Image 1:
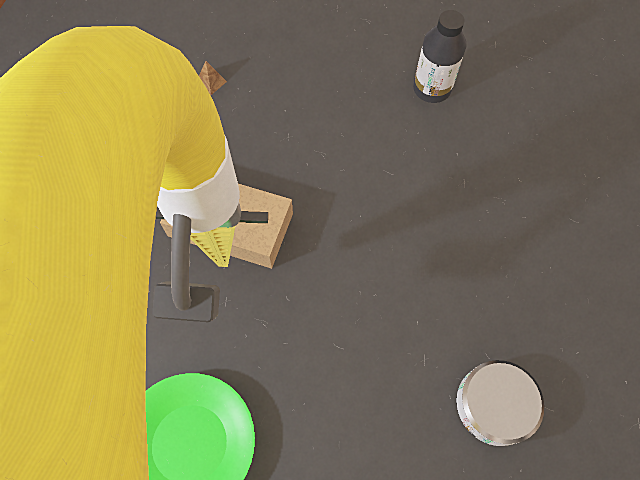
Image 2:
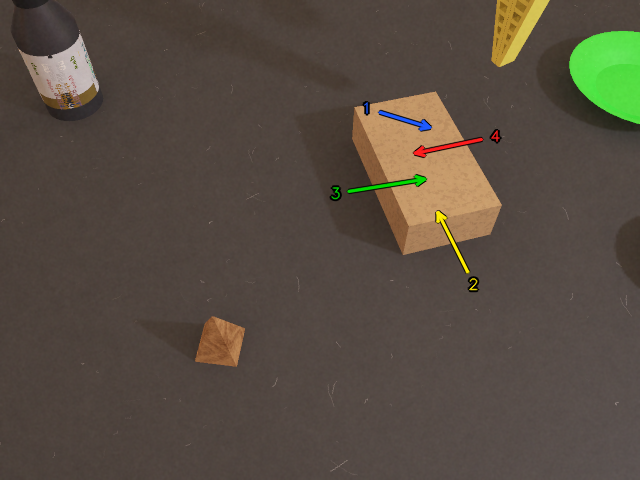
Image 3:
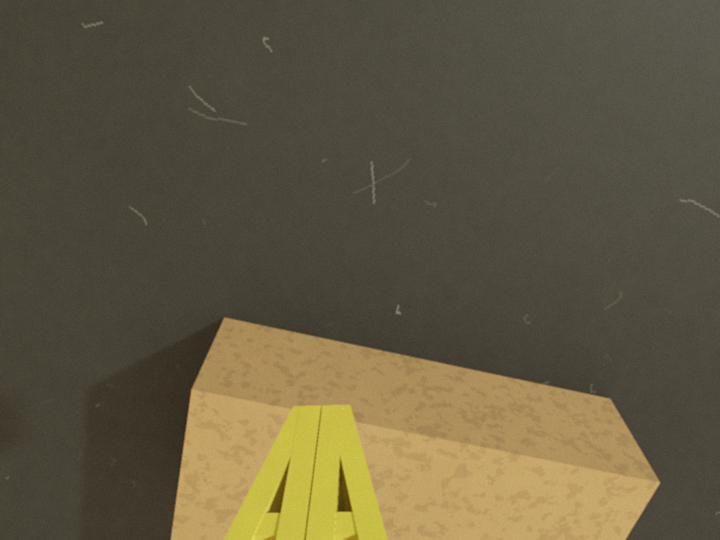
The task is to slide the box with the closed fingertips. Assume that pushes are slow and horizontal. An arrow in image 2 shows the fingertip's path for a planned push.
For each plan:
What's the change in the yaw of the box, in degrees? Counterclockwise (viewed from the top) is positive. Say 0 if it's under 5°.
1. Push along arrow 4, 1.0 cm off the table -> 24
